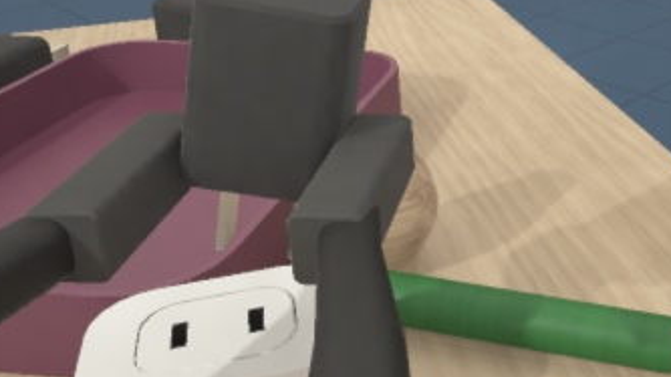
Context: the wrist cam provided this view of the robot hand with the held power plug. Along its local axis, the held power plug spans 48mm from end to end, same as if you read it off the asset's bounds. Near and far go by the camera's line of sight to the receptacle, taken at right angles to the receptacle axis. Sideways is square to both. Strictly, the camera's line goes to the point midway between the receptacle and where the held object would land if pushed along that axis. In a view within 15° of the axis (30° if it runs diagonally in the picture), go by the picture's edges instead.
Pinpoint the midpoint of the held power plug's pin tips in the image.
(261, 246)
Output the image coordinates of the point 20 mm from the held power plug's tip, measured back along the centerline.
(272, 145)
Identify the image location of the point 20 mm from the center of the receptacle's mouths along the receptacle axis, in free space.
(202, 228)
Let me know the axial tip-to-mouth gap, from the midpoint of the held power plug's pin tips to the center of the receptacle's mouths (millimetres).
12
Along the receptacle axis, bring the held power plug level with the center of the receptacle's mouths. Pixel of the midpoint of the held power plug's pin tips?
(268, 302)
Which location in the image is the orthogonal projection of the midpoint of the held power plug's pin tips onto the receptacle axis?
(209, 269)
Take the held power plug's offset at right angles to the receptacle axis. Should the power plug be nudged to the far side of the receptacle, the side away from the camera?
No
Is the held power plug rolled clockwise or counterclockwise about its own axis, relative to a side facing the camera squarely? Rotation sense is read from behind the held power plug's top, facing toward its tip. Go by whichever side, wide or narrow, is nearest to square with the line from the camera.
Clockwise
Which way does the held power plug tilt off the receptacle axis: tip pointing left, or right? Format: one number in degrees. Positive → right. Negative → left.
-12
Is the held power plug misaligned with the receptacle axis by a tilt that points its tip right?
No
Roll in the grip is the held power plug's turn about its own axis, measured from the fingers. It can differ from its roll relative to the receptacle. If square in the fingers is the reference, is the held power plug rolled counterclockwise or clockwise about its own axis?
Counterclockwise
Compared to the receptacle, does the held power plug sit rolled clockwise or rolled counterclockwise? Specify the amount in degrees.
17° clockwise
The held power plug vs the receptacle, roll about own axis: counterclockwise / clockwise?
Clockwise
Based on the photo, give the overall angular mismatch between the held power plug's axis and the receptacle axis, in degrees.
12
